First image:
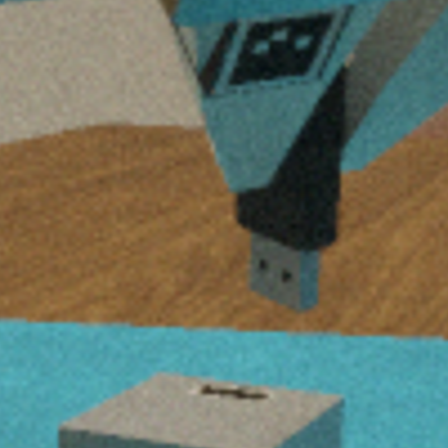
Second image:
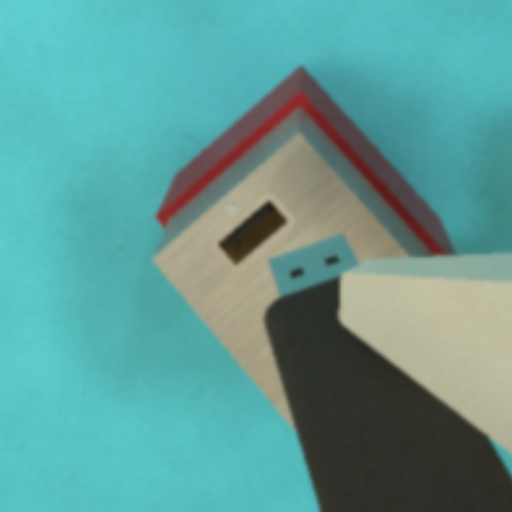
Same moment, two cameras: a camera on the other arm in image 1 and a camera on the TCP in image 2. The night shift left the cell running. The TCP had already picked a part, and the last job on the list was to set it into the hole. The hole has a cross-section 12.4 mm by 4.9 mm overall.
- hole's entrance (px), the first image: (232, 393)
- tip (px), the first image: (282, 297)
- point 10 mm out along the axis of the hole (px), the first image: (233, 337)
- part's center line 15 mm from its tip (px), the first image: (286, 215)
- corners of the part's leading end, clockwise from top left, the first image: (248, 290), (266, 282), (318, 305), (299, 314)
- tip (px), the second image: (309, 258)
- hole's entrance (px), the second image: (252, 232)
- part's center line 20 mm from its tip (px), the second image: (348, 347)
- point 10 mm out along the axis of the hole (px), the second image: (248, 257)
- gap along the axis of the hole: 18.6 mm
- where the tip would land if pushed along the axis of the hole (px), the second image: (308, 212)
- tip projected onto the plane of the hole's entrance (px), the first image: (278, 405)

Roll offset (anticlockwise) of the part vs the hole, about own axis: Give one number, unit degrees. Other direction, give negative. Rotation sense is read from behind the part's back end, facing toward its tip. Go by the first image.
-24

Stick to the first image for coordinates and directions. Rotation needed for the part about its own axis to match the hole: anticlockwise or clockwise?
anticlockwise

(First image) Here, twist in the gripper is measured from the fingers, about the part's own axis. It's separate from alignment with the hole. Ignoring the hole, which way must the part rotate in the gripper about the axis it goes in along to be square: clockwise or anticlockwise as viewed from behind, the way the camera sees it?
clockwise

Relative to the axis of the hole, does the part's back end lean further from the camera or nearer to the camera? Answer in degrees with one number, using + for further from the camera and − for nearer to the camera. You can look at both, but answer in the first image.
-15

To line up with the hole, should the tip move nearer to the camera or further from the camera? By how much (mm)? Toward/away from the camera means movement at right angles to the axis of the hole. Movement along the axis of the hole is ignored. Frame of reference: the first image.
further, 6.7 mm

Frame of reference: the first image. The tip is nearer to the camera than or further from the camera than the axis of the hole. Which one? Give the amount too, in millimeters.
nearer, 6.7 mm

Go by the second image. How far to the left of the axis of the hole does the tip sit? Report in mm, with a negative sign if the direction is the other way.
-9.2

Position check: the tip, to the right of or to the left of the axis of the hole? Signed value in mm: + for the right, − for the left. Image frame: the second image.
9.2
